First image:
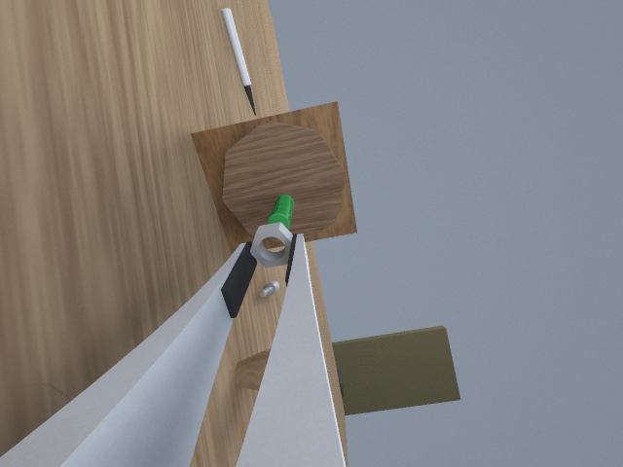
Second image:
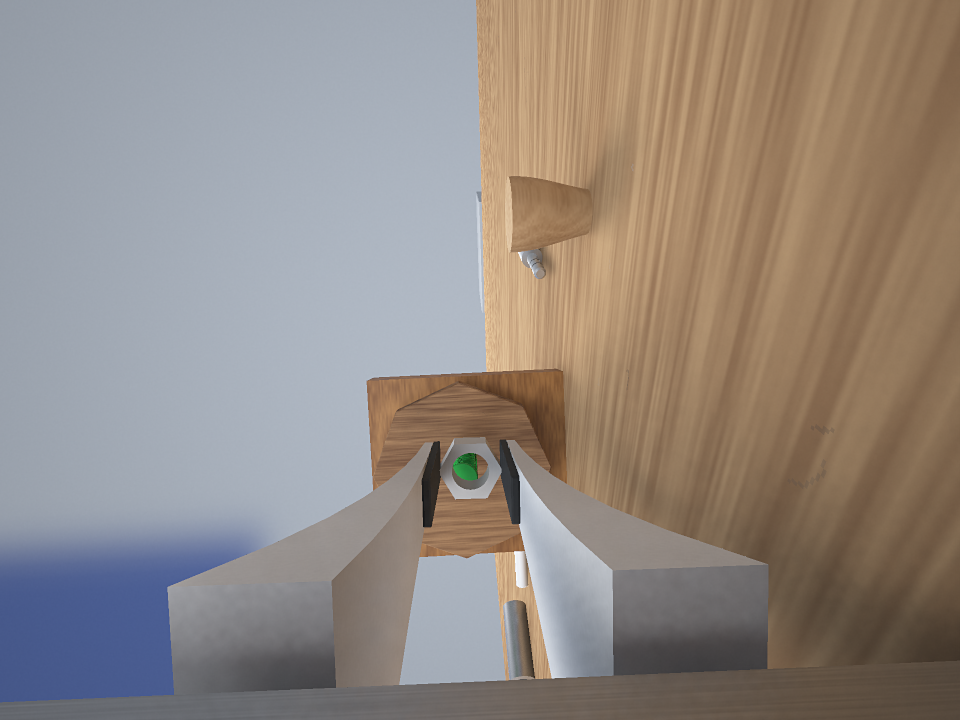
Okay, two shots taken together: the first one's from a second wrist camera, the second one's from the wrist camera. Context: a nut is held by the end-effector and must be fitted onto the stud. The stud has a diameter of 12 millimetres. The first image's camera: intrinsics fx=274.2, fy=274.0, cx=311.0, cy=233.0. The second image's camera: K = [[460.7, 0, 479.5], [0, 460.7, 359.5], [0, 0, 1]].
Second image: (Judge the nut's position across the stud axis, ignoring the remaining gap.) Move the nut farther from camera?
Yes

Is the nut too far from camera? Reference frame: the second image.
No

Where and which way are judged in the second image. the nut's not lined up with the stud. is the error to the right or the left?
to the right
